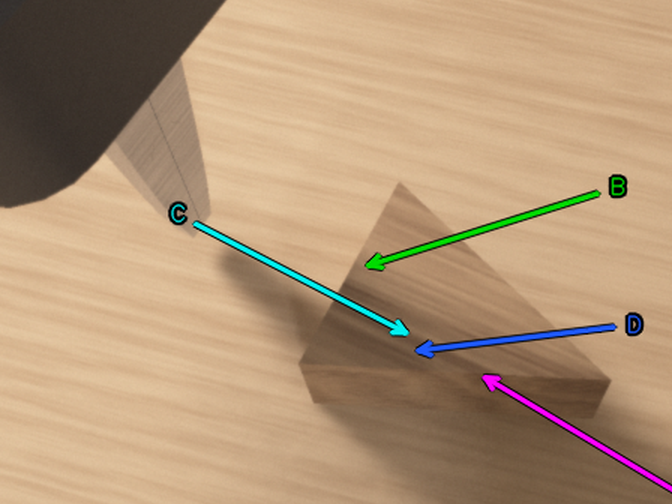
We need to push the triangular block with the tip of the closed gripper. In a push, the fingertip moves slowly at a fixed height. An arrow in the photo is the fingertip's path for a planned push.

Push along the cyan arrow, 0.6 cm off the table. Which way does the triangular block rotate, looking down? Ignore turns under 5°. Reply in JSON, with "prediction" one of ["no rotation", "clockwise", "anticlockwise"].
{"prediction": "no rotation"}
